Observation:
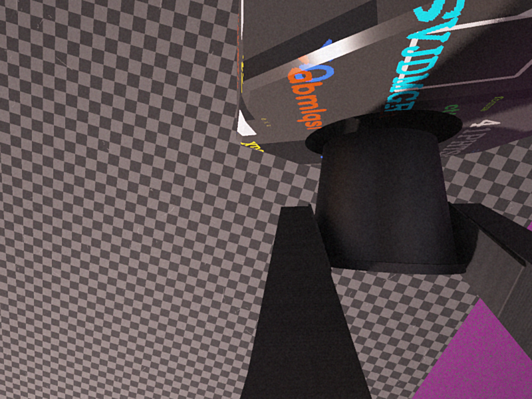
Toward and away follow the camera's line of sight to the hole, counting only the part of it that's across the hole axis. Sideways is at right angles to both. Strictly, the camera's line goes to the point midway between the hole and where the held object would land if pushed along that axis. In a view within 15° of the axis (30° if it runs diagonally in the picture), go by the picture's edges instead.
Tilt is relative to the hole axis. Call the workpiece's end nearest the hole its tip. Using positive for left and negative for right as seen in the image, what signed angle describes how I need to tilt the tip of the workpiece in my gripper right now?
3°
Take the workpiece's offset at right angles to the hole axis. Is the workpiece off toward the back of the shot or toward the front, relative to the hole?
Toward the back
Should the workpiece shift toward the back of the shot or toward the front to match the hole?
Toward the front
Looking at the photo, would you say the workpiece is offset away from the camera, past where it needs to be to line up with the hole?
Yes
